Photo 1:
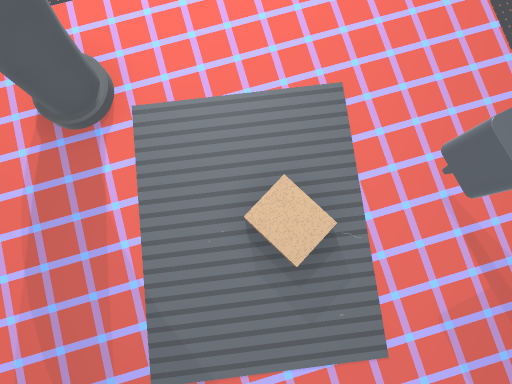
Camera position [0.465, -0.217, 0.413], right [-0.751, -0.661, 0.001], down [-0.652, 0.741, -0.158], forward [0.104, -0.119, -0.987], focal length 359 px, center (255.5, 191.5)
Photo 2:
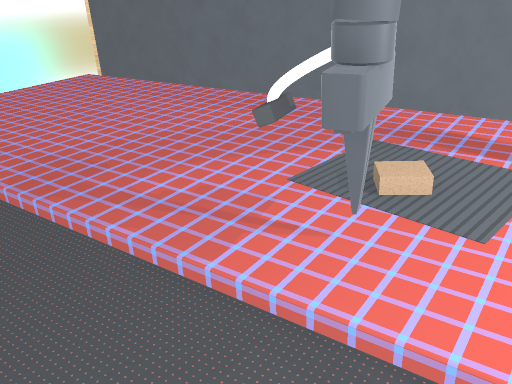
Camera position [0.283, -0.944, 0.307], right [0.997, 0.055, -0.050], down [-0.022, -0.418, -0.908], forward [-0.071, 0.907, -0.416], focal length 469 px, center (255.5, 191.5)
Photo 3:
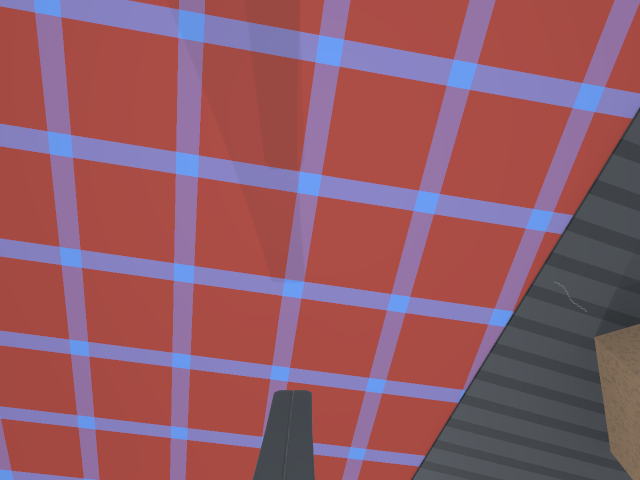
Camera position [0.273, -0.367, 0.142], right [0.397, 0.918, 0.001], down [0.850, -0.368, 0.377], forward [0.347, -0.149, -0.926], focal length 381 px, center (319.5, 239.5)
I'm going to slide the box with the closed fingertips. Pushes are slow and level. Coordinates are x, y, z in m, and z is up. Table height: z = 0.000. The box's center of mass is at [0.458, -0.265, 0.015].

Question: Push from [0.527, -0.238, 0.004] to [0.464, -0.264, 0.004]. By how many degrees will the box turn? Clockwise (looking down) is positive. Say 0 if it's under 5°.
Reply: 0
